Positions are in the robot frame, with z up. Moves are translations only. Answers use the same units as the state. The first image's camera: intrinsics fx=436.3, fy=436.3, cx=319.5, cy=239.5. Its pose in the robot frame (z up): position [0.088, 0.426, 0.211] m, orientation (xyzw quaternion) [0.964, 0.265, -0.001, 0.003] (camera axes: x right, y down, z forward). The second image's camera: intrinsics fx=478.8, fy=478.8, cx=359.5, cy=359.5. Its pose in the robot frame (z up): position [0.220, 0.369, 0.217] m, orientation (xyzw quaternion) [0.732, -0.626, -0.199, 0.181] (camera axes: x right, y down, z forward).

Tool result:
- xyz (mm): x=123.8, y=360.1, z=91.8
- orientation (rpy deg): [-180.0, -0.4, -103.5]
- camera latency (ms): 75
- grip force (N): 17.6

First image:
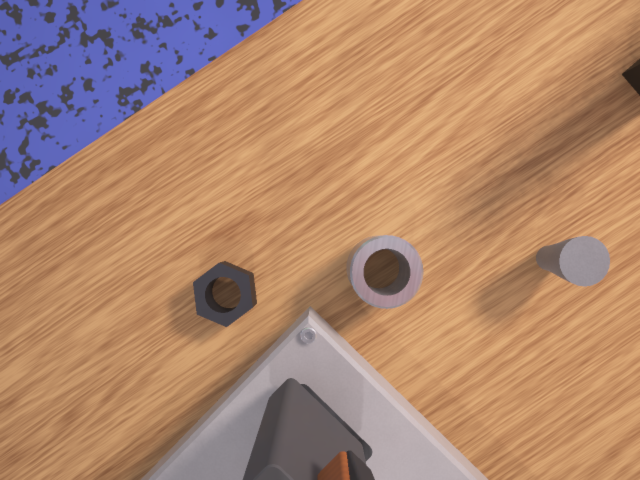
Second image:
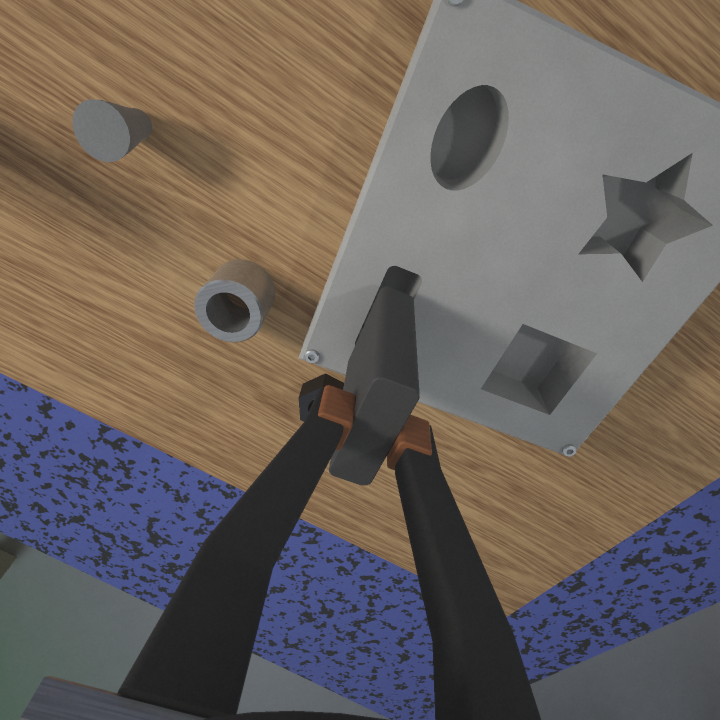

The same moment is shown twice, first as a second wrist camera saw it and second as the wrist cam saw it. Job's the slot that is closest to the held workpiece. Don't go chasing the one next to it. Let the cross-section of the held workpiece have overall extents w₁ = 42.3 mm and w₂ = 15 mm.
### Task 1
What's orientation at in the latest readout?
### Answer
[-180.0, -0.4, -103.5]
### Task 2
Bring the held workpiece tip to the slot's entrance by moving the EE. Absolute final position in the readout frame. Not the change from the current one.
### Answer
x=130.1, y=358.0, z=85.1
